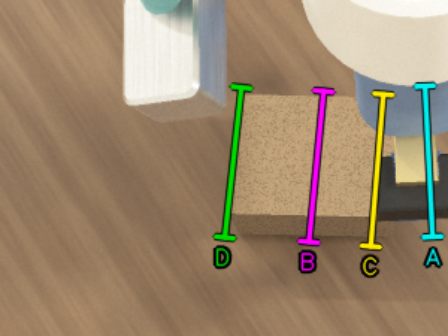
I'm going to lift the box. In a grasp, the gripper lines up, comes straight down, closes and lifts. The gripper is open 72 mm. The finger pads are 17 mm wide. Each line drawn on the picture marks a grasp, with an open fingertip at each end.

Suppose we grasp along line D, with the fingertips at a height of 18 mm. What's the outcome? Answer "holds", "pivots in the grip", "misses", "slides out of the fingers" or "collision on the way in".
holds
